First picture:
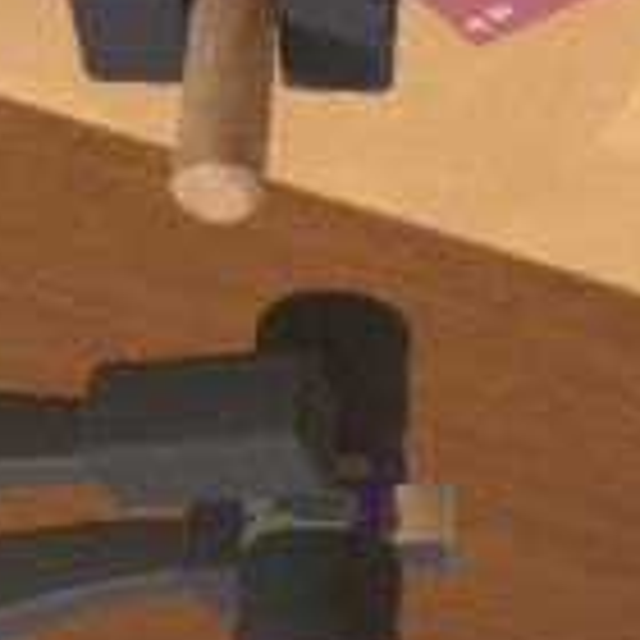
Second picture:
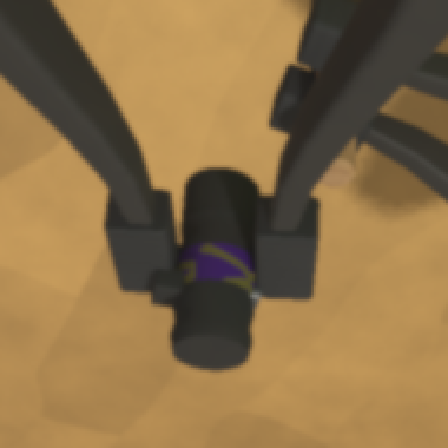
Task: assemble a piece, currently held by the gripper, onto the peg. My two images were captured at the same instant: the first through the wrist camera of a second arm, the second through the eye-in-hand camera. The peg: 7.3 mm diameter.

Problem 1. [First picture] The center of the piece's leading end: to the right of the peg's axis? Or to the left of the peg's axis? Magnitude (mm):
right, 10 mm

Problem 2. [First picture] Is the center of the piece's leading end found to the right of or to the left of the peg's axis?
right

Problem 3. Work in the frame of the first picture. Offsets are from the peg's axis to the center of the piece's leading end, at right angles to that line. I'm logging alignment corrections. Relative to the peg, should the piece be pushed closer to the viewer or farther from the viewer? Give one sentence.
It should be pushed closer to the viewer.

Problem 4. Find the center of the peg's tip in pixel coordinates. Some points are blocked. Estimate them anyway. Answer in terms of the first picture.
[217, 200]

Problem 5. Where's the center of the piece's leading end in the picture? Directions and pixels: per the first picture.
[333, 329]

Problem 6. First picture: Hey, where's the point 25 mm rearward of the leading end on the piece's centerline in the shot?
[319, 594]

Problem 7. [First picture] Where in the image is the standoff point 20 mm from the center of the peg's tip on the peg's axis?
[195, 423]

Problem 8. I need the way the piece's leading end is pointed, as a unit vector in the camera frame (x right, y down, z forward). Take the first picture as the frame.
[0.04, -0.88, 0.48]

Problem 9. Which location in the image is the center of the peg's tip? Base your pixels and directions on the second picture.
[334, 177]

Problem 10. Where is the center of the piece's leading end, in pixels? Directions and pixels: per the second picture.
[222, 190]

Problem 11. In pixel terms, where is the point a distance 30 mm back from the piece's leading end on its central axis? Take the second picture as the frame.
[211, 341]

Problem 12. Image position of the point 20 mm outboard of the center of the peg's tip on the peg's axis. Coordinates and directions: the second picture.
[332, 277]

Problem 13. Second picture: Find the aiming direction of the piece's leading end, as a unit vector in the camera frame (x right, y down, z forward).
[0.04, -0.93, 0.36]

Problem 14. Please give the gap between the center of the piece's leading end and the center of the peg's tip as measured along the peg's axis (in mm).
1 mm

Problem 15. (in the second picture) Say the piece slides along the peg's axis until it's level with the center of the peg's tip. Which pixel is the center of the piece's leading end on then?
[222, 187]

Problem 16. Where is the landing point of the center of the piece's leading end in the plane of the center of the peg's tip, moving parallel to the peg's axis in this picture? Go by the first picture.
[333, 323]
